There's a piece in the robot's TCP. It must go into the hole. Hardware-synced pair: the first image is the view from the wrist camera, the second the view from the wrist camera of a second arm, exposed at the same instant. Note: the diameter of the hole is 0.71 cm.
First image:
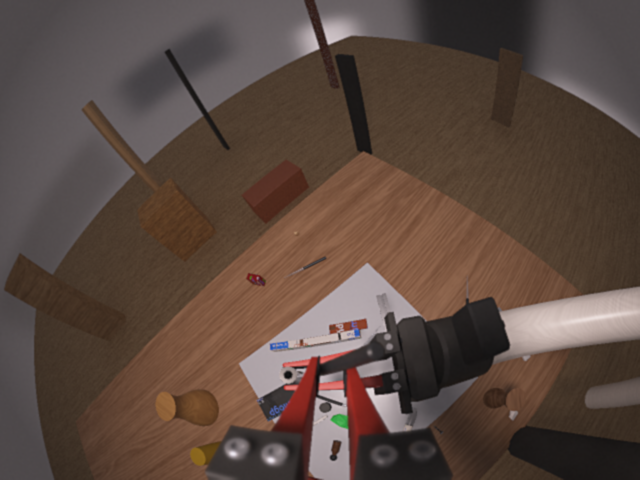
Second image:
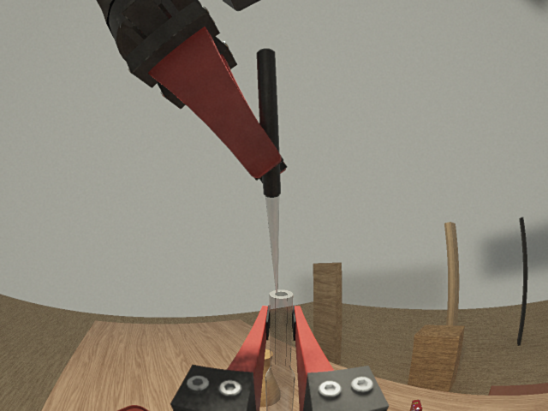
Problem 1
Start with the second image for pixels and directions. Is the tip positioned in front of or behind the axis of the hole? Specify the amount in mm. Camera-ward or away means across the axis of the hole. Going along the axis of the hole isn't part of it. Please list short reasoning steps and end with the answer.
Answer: Tip at (276, 292), hole at (281, 294)
Gap along the axis ≈ 4.1 mm
Pushed straight in, it lands at (276, 299)
Its miss has a component of 5.4 px toward the viewer
Scale that way ≈ 0.71 px/mm
Offset = 5.4 / 0.71 = 7.6 mm
=> in front, 7.6 mm
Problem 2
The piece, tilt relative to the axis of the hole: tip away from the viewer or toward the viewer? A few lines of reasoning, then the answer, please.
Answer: If it were straight, the piece would be seen about 68° from end-on
It's seen about 47° from end-on
Its tail end leans 68 - 47 = 21° toward the viewer, so its tip points away from the viewer
=> away
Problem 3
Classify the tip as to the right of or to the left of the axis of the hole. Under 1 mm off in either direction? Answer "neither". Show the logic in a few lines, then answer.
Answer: Tip at (276, 292), hole at (281, 294)
Gap along the axis ≈ 4.1 mm
Pushed straight in, it lands at (276, 299)
Its miss has a component of 4.3 px to the left
Scale that way ≈ 1.86 px/mm
Offset = 4.3 / 1.86 = 2.3 mm
=> left
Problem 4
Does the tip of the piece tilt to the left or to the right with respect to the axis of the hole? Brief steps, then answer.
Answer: Tip at (276, 292)
50 mm back along its center line: (272, 200)
If it were straight, that would be at (276, 195)
The difference has a component of 3.5 px to the left
At about 2.21 px/mm, that's 3.5 / 2.21 = 1.6 mm
Its tail end leans asin(1.6 / 50) = 2° that way, so its tip points to the right
=> right
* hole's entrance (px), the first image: (288, 374)
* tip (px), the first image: (297, 376)
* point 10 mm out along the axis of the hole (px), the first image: (285, 373)
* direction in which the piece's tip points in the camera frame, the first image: [-0.32, 0.55, 0.77]
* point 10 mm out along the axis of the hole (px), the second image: (281, 277)
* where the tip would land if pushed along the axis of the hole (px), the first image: (298, 377)
